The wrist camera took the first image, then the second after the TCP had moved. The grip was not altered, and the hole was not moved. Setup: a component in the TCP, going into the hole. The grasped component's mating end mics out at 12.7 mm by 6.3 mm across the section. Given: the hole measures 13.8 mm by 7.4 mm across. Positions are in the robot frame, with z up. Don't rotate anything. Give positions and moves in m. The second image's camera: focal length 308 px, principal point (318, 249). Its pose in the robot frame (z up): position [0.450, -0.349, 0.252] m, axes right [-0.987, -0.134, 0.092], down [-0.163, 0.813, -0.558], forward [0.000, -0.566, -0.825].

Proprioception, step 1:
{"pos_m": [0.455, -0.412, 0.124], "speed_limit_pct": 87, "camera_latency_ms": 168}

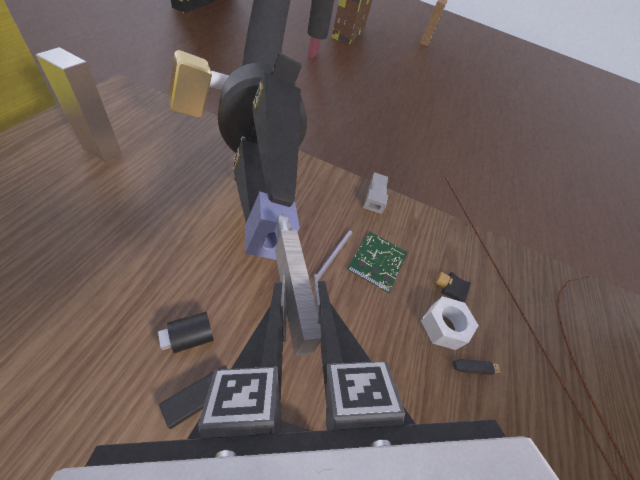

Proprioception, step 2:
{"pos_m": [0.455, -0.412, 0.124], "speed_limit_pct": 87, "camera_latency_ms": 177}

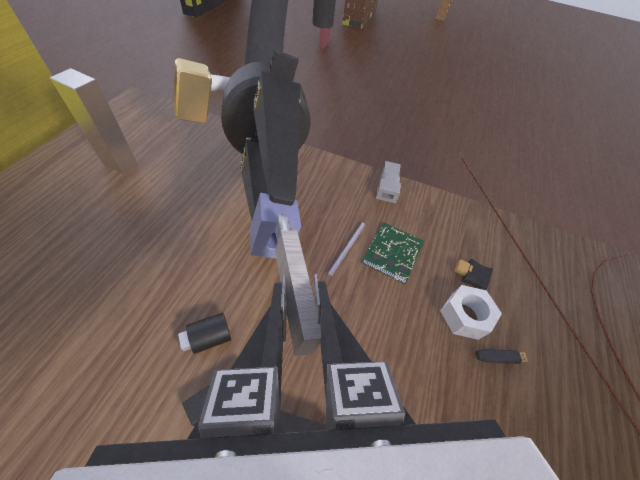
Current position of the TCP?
[0.455, -0.412, 0.124]
